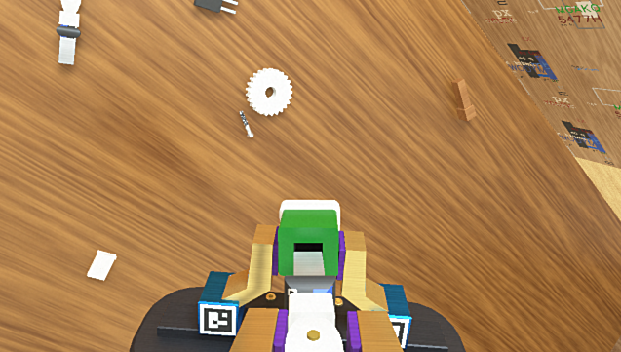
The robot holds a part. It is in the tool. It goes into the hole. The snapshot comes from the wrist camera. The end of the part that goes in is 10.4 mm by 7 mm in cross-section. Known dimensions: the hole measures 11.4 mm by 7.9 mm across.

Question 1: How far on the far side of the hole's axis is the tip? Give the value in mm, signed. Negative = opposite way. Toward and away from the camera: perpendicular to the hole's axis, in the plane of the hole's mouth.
-0.2

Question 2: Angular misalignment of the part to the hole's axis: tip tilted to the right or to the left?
Left

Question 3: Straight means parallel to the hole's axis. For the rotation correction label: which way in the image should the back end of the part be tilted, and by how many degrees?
Left, 3°

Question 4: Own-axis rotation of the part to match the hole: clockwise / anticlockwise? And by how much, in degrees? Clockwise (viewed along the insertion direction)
Anticlockwise, 1 degree

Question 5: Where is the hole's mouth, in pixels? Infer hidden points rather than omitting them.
[308, 252]

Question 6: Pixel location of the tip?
[307, 259]

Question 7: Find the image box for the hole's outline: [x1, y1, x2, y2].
[293, 242, 322, 261]

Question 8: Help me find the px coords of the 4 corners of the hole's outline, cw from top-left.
[293, 242], [322, 242], [322, 261], [294, 261]

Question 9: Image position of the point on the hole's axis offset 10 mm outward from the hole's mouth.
[307, 263]

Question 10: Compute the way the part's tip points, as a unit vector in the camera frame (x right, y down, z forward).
[-0.03, -0.19, 0.98]

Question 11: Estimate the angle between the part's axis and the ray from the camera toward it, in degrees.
27 degrees

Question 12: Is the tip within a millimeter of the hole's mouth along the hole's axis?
No

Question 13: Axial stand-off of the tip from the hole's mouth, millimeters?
7.0 mm

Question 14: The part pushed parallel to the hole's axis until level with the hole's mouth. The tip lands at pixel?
[308, 251]

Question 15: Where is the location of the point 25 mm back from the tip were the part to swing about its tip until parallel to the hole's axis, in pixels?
[305, 295]

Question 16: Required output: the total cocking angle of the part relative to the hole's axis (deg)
3 degrees
